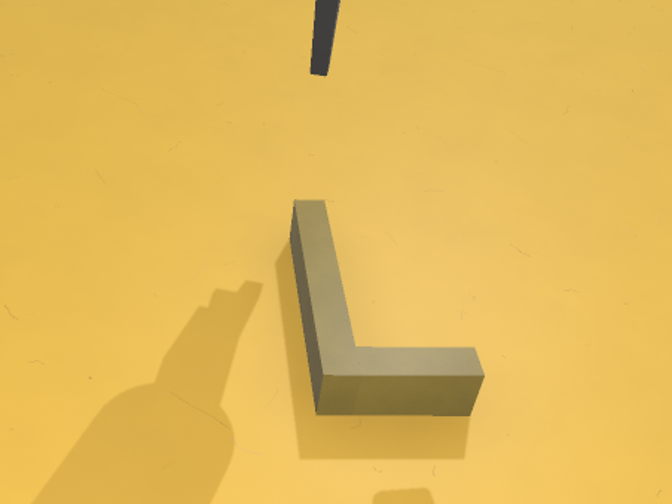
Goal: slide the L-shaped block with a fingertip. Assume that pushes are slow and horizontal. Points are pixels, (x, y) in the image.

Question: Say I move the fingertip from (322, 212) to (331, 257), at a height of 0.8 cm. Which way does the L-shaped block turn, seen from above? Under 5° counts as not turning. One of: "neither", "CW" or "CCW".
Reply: neither

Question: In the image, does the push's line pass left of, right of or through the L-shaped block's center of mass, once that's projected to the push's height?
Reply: Through it

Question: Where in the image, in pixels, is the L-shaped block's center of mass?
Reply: (346, 321)

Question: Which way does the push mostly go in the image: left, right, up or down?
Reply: down
